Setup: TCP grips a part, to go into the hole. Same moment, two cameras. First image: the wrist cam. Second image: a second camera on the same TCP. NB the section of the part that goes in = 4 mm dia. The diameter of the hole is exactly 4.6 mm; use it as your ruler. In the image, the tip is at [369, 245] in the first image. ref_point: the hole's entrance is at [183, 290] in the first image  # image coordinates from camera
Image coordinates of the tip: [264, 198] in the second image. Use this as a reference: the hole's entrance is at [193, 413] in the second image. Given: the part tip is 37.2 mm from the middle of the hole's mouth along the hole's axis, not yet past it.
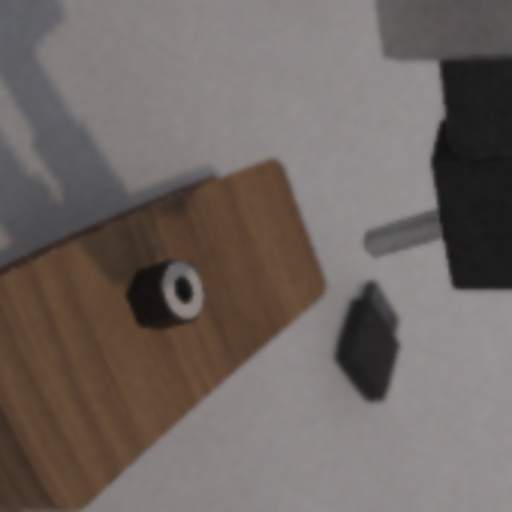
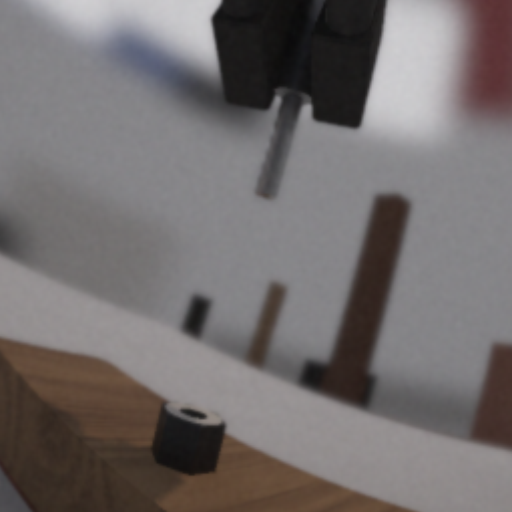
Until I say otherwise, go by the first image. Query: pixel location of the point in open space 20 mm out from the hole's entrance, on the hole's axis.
[275, 262]
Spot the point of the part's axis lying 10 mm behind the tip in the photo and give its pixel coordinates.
[432, 225]
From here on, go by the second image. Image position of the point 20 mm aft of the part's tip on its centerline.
[296, 86]
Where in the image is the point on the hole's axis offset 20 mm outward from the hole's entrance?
[223, 298]
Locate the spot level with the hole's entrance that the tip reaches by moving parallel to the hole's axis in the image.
[207, 418]
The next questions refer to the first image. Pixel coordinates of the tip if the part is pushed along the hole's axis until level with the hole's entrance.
[177, 299]
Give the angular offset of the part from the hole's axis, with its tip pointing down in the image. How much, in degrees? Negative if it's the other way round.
1
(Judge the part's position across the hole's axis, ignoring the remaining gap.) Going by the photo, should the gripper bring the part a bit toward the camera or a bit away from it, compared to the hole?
A bit away from the camera, 2 mm.
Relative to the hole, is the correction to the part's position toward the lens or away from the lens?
Away from the lens
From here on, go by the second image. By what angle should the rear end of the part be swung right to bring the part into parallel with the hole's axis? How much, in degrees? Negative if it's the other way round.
0
